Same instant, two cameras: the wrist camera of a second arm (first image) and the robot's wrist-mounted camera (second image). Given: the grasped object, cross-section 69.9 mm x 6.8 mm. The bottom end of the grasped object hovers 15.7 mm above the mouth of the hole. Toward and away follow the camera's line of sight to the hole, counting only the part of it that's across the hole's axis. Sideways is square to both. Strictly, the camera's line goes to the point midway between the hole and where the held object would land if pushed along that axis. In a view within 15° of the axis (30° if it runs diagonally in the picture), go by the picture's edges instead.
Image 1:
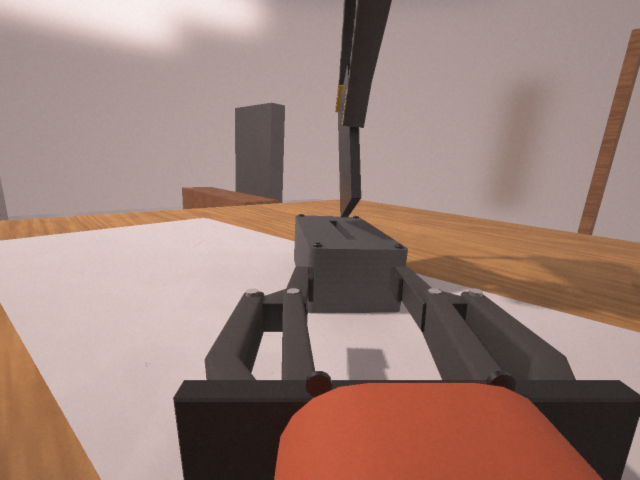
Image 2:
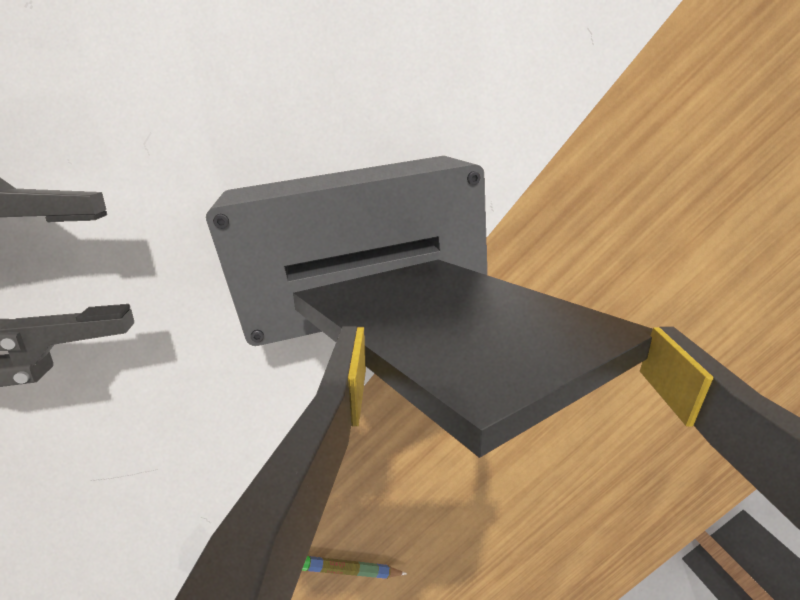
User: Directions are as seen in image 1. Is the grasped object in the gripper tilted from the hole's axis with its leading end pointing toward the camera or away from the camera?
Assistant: toward

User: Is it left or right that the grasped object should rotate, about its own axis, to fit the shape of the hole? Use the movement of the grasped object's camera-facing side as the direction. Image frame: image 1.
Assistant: right

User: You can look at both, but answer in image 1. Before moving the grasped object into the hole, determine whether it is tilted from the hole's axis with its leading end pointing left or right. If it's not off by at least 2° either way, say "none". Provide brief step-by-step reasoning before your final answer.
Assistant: Leading end at (349, 209)
50 mm back along its center line: (347, 148)
If it were straight, that would be at (354, 143)
The difference has a component of 6.7 px left
At about 1.29 px/mm, that's 6.7 / 1.29 = 5.2 mm
Its tail end leans asin(5.2 / 50) = 6° that way, so its leading end points right
Answer: right

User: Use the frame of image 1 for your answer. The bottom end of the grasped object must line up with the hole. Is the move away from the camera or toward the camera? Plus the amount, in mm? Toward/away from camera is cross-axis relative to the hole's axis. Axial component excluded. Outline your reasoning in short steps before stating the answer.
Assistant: Image 1: leading end at (349, 209), hole at (341, 228)
Image 2: leading end at (373, 281), hole at (365, 258)
Let g be the gap along the axis, d the offset away from image 1's camera, and s the offset to the right in image 1
s ≈ 5.2 mm
In image 1 it looks 15.7 mm out along the axis: 0.98 g + 0.2 d = 15.7
In image 2 it looks -1.6 mm across the axis (right is positive): 0.85 d - 0.52 s = -1.6
Solving: g = 15.8 mm, d = 1.3 mm
Answer: 1.3 mm toward
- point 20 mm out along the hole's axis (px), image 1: (343, 203)
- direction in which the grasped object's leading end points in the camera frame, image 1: [0.02, 0.99, -0.11]
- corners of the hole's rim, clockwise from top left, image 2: (284, 266), (438, 236), (440, 251), (287, 281)
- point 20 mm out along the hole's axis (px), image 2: (373, 273)
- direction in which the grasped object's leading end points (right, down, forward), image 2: [-0.57, -0.28, 0.77]
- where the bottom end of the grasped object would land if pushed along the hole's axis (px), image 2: (367, 269)
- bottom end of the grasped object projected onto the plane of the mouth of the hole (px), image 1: (347, 228)
